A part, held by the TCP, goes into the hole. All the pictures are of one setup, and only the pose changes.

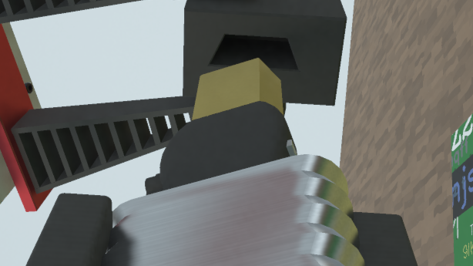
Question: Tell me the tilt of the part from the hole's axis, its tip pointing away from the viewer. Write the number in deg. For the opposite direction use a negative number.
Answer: 0

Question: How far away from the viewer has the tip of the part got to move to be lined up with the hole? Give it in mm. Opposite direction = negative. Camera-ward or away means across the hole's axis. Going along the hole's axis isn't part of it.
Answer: -0.5

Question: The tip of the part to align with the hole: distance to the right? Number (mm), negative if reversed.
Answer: 6.2
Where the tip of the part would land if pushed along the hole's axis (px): (236, 52)

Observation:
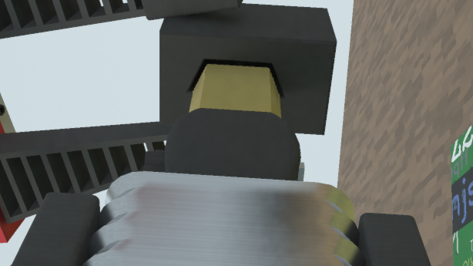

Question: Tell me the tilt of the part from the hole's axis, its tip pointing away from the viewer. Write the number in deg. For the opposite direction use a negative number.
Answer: 0

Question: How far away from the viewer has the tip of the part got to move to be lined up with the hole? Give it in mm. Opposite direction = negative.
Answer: 0.0

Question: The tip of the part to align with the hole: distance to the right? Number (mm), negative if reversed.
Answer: 0.0
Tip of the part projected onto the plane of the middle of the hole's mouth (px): (237, 78)

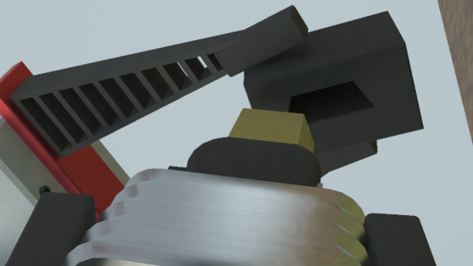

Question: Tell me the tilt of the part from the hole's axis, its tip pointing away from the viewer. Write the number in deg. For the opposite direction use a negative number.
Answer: 14

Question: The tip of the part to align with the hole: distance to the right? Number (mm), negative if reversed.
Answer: 17.5
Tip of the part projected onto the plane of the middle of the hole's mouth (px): (271, 104)

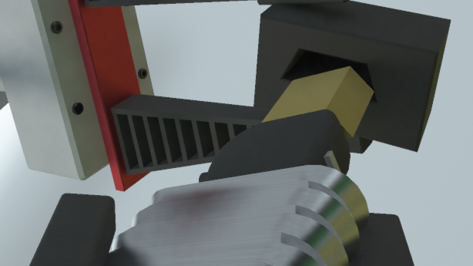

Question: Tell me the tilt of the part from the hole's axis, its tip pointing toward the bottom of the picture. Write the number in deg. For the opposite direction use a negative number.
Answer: -2

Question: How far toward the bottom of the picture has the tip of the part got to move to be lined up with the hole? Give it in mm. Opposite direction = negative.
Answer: -2.5

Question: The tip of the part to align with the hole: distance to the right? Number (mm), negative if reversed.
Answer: -0.2
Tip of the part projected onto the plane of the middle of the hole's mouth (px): (330, 81)

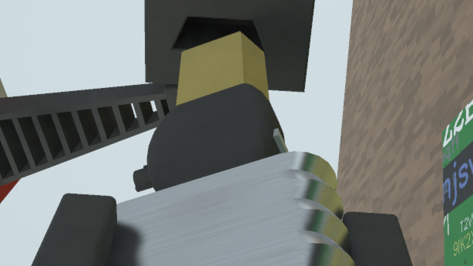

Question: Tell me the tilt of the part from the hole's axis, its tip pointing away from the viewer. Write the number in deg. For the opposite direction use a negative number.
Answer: -7

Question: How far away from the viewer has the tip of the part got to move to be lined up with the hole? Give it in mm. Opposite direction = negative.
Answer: -0.4

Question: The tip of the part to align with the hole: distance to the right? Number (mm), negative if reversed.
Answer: 0.1
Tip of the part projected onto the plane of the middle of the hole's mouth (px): (219, 36)

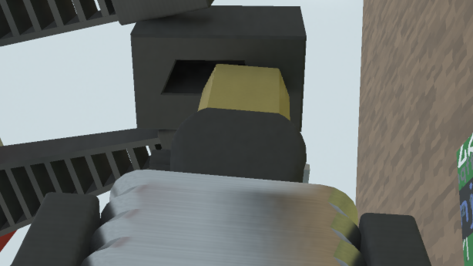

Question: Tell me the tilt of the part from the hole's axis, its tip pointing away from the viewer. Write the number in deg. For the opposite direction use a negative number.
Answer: -2

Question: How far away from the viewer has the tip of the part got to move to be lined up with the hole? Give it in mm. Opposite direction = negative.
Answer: 1.3

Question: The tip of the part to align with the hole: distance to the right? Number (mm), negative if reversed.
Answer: -11.2
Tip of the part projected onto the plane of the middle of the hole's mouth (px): (247, 77)

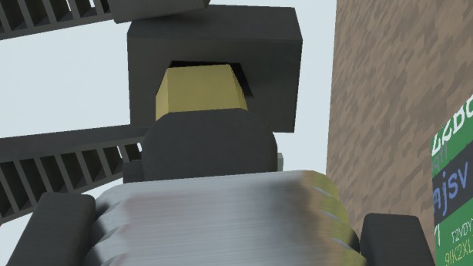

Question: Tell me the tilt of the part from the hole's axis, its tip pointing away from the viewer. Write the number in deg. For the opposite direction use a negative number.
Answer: 1

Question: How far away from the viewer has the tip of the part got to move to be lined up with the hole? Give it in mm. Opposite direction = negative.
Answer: 0.7

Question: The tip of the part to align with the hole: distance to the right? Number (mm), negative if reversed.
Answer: 2.1
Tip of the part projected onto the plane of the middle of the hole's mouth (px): (199, 76)

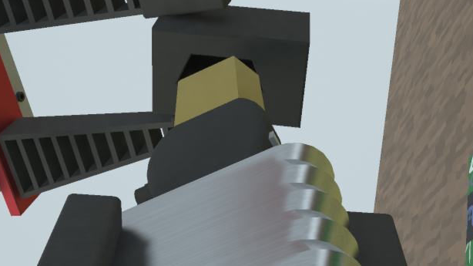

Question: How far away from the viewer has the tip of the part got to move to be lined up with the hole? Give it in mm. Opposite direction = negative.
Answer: 6.9
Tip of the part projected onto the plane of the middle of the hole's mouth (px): (221, 53)
